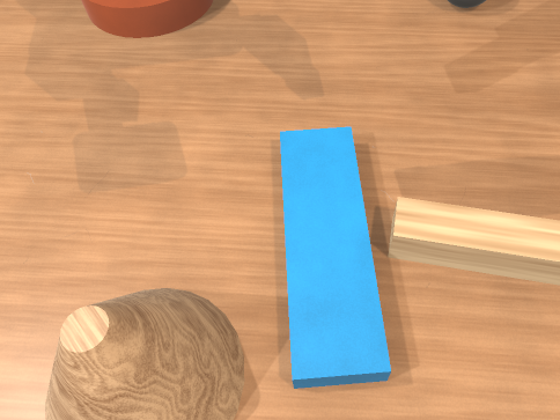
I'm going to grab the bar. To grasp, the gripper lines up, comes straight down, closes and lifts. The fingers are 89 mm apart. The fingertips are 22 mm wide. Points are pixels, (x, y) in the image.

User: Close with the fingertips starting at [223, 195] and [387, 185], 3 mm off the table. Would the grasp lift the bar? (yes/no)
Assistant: yes
